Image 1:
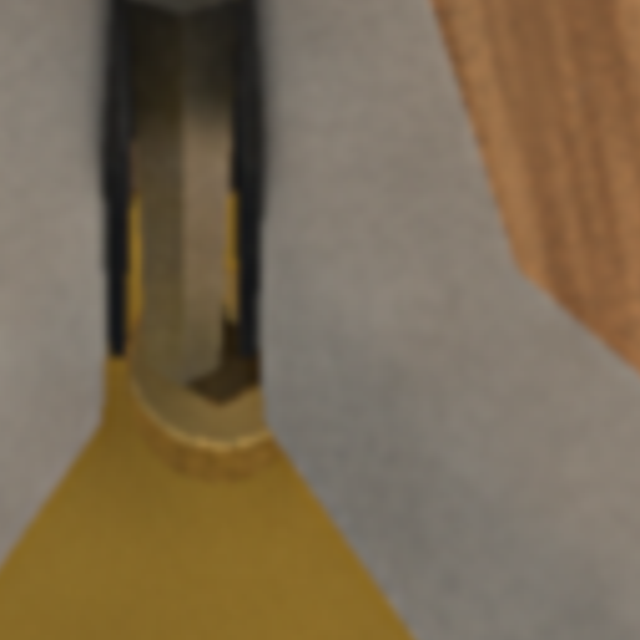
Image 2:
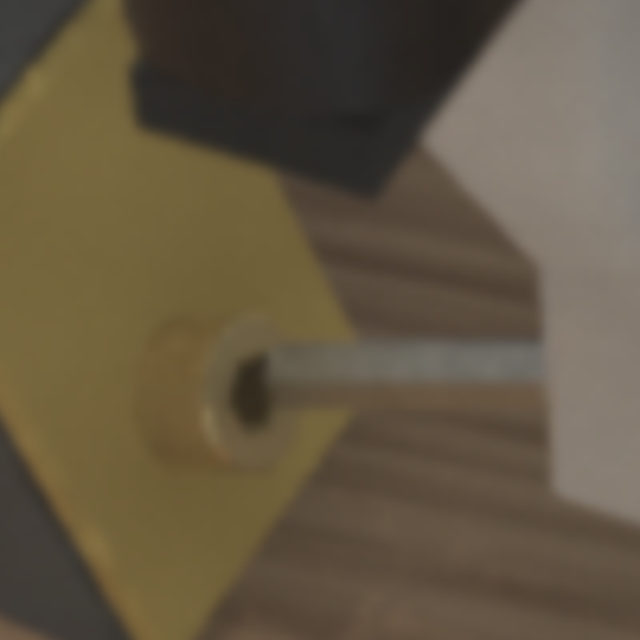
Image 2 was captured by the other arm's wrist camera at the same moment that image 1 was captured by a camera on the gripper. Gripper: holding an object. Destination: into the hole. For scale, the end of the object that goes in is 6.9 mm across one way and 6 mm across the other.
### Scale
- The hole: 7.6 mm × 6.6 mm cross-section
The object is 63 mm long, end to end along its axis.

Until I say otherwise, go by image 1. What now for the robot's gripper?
Move the object 3 mm to the right. Then guide it straight in.
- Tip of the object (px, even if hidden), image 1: [182, 347]
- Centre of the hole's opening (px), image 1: [220, 354]
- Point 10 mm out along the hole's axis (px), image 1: [222, 307]
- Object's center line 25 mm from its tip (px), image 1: [182, 213]
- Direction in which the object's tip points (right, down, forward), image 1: [0.02, 0.55, 0.84]
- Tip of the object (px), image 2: [282, 375]
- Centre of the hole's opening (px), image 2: [256, 395]
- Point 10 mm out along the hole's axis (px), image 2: [337, 394]
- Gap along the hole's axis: 1 mm
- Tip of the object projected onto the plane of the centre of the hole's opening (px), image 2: [272, 375]
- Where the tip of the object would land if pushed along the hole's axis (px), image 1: [182, 353]

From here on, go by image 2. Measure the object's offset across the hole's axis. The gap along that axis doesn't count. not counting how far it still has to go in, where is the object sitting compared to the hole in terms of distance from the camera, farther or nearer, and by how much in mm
farther, 2 mm
